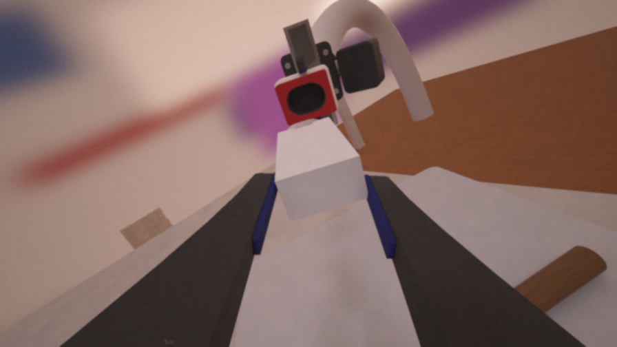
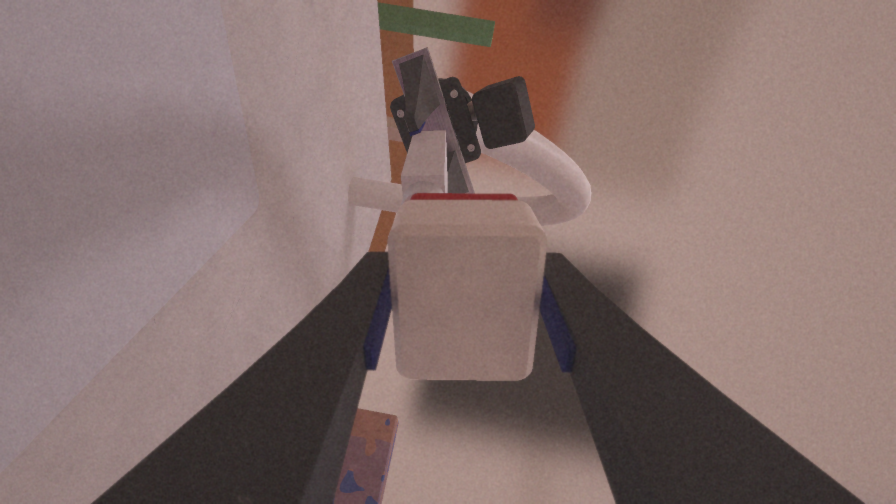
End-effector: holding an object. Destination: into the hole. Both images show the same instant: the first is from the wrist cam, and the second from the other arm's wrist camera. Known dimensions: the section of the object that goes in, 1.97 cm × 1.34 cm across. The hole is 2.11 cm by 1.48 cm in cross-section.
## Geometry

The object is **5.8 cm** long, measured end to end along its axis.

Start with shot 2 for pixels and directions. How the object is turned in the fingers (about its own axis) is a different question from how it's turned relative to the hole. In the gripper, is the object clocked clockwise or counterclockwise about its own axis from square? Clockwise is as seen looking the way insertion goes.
Counterclockwise
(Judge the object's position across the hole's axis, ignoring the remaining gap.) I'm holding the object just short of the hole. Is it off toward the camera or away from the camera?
It's off away from the camera.
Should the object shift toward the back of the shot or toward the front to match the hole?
Toward the front
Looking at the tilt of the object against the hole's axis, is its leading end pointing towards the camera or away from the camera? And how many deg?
7° away
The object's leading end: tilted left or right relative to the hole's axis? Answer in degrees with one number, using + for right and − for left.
1
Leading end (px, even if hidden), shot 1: (306,134)
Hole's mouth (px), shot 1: (306,99)
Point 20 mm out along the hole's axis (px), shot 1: (304,106)
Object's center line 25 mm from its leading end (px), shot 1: (311,151)
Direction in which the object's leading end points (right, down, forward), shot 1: [-0.09, -0.39, 0.92]
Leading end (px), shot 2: (423,220)
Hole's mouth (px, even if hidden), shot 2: (462,255)
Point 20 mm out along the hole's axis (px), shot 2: (461,224)
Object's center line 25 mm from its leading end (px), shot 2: (427,188)
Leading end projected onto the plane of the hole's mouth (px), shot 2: (414,265)
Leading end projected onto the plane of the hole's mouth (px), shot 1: (307,119)
